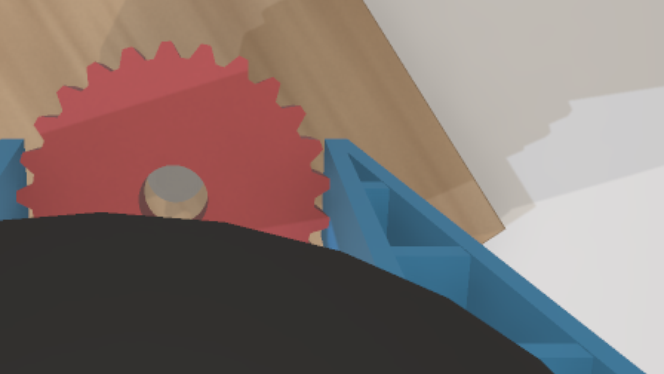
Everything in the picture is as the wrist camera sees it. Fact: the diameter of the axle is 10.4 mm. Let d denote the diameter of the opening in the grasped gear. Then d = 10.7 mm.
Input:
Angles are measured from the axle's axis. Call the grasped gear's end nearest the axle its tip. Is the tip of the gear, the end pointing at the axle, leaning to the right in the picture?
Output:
Yes
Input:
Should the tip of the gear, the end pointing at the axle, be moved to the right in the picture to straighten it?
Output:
No
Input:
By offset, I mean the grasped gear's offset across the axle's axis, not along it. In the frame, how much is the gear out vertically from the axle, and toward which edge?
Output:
2.2 mm, toward the bottom edge
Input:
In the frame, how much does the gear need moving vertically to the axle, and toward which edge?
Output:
2.2 mm, toward the top edge
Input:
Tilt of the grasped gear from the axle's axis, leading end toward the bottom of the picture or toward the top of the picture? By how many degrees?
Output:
0.0°
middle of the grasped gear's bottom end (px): (176, 191)
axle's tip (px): (176, 173)
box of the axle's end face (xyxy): [154, 152, 197, 195]
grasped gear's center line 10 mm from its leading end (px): (174, 197)
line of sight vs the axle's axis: 4.5°
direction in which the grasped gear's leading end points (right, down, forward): [0.00, -0.06, 1.00]
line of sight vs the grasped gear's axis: 5.8°
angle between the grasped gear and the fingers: 14.8°
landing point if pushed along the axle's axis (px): (175, 186)
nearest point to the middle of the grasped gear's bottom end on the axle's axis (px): (177, 177)
